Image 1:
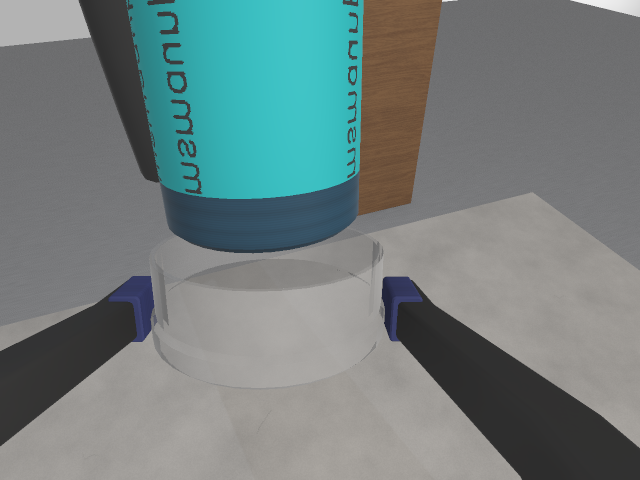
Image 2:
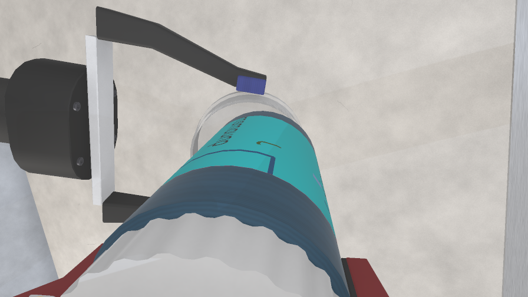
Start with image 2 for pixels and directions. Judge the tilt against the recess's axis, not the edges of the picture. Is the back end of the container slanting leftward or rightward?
It slants leftward.

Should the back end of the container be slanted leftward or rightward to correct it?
It should be slanted rightward.

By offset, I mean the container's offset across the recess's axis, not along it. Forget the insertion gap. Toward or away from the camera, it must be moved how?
Away from the camera

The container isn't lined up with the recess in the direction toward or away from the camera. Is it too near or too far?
Too near

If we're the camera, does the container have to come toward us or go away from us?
away from us

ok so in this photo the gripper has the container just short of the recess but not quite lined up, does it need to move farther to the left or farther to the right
farther to the left

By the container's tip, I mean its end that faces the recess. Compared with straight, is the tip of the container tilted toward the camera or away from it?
The tip is tilted 3.2° away from the camera.

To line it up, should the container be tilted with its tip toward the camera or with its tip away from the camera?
Tilt it 3.2° with its tip toward the camera.
